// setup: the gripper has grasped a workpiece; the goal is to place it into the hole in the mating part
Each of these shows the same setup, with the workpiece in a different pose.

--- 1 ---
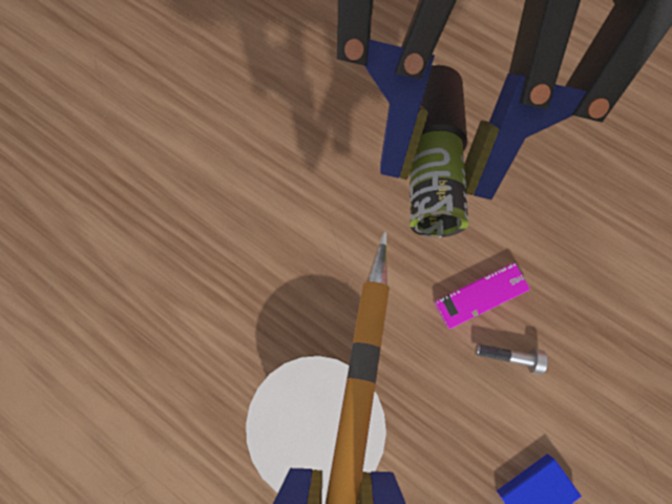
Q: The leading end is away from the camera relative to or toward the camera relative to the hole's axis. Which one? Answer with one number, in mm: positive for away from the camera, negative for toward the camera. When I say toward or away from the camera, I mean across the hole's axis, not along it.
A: 0.0
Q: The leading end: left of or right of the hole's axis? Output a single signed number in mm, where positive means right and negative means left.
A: -15.2
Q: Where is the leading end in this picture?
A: (384, 232)
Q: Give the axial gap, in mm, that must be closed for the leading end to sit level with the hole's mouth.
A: 1.9 mm

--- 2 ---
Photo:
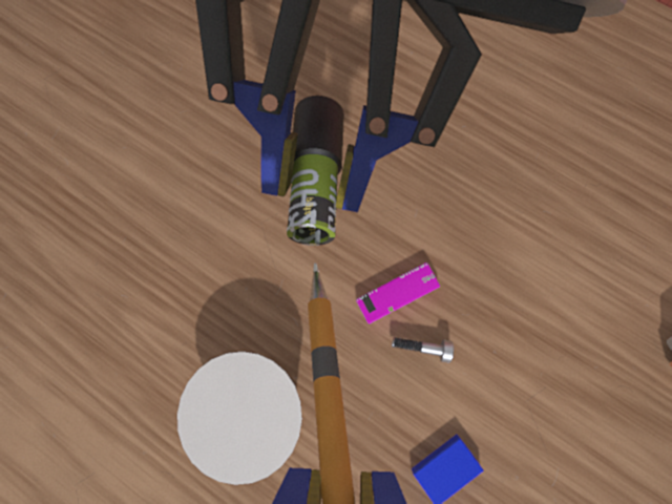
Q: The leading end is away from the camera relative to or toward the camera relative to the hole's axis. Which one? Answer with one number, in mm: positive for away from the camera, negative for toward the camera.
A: 5.7
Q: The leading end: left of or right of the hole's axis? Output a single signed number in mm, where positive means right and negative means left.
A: 2.0
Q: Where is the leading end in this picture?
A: (315, 263)
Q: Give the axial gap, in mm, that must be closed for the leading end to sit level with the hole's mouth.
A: 7.7 mm

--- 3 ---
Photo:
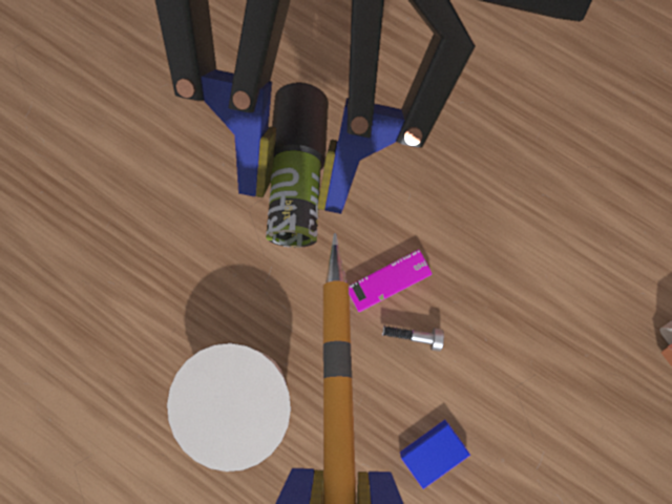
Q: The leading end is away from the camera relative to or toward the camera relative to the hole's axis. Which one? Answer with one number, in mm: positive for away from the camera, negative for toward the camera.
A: -7.6
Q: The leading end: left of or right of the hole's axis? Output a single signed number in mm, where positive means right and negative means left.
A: 13.2
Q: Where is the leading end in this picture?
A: (334, 233)
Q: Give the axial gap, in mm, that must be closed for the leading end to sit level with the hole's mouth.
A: 0.2 mm

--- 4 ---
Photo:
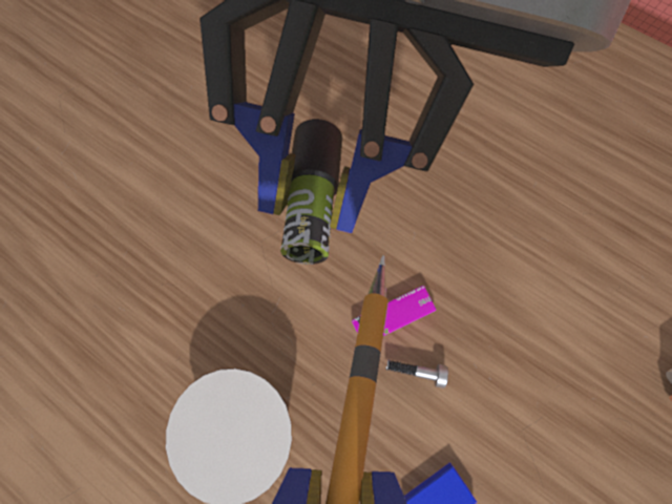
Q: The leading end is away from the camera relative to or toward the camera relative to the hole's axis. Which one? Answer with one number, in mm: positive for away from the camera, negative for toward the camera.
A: -4.4
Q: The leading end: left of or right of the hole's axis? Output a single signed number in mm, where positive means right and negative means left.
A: 26.1
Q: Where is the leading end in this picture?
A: (383, 256)
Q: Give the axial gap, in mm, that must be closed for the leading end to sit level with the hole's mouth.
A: 0.8 mm

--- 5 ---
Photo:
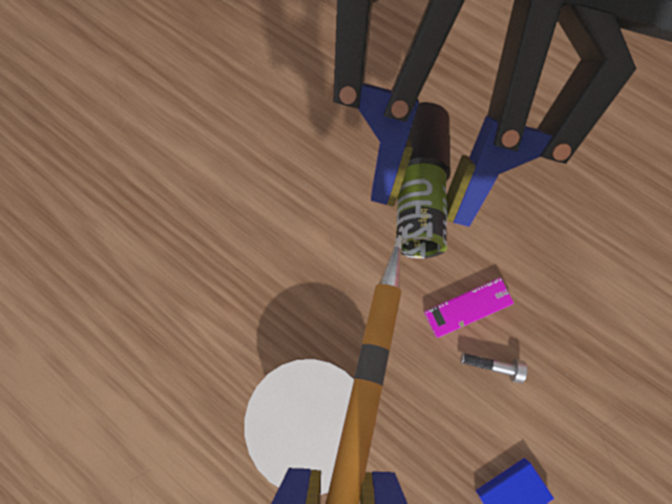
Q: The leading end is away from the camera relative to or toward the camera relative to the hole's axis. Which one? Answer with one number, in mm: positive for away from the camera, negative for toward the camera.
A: -13.0
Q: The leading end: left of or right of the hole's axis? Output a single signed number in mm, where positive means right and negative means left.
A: -6.3
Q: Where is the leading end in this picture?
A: (399, 235)
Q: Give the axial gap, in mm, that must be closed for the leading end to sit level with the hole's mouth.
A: 2.4 mm

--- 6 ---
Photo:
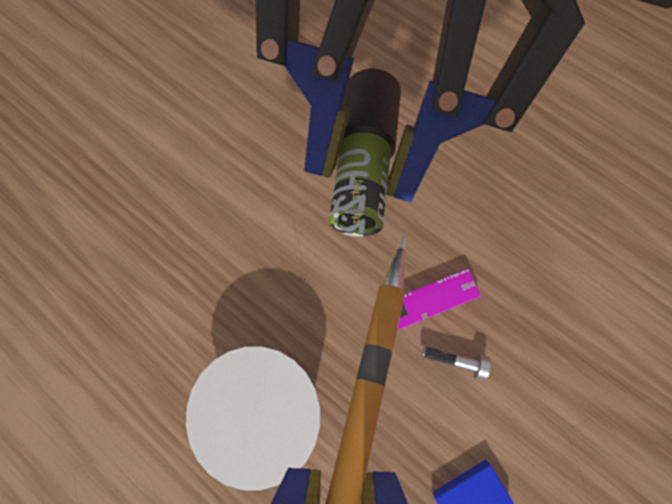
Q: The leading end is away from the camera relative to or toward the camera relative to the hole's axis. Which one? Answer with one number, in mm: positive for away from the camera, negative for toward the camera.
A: 0.9
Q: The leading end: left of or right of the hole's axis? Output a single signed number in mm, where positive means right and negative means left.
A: 14.3
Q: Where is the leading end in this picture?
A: (404, 236)
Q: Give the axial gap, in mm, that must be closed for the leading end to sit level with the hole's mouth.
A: 2.3 mm

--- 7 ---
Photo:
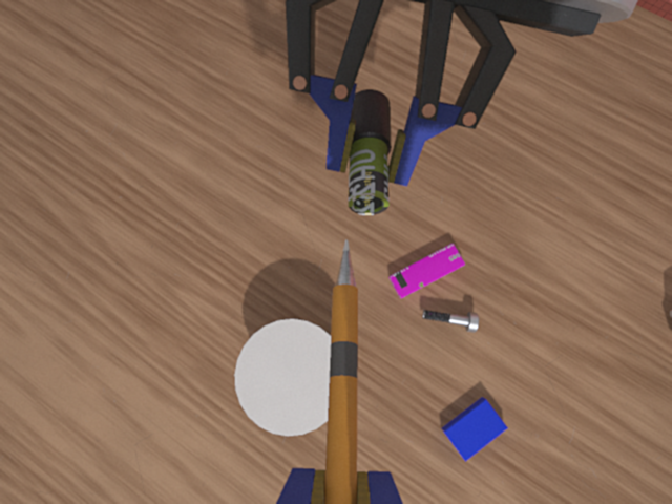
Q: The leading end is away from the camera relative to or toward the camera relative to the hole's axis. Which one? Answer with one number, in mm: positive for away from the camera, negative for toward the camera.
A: -23.9
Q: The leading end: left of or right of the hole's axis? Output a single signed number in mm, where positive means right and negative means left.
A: -7.3
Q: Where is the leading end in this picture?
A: (346, 240)
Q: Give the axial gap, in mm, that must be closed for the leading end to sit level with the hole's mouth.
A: 28.4 mm

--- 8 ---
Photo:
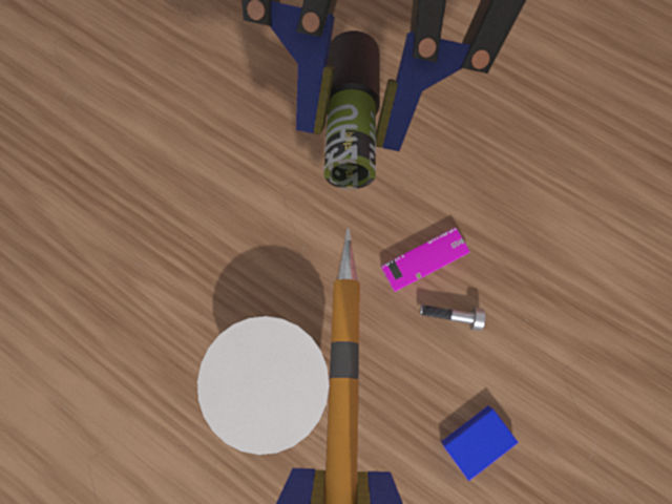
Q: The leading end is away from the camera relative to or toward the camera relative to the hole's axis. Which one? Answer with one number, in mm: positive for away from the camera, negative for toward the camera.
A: 0.0
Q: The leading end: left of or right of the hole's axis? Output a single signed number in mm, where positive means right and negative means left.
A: 0.0
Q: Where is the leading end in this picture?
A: (348, 228)
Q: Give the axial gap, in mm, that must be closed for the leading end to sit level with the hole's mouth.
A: 18.6 mm
